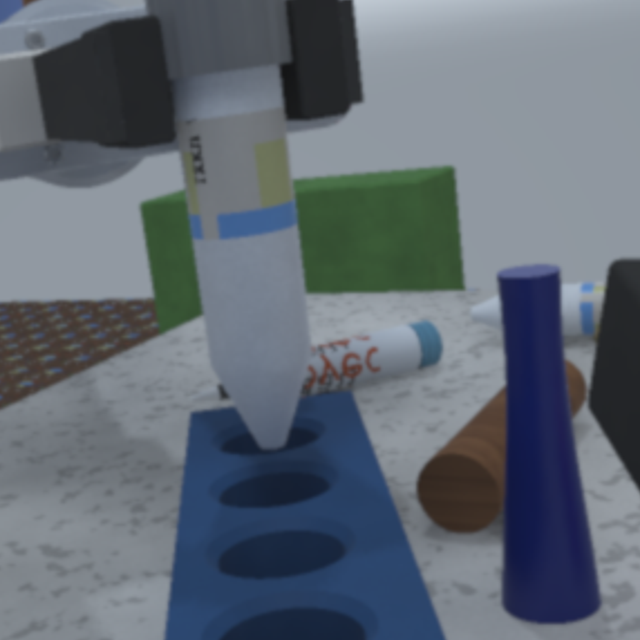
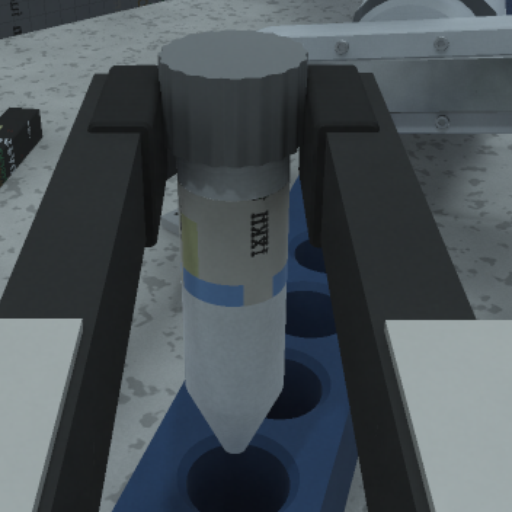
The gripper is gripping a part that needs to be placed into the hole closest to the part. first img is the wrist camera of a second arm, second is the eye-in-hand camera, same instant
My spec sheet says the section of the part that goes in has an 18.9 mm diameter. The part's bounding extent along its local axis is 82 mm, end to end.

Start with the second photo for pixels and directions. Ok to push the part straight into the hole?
Yes. It's lined up and straight, so guide it straight in.
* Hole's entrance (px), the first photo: (273, 482)
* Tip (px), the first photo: (272, 444)
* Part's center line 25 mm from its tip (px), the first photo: (255, 315)
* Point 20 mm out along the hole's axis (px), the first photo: (259, 382)
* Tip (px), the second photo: (234, 445)
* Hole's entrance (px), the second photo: (238, 475)
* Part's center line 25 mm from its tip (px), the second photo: (234, 345)
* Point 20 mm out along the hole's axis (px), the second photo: (238, 400)
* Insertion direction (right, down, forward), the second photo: [0.01, 0.89, 0.45]
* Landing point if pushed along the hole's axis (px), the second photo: (234, 473)
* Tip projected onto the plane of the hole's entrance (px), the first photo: (277, 483)
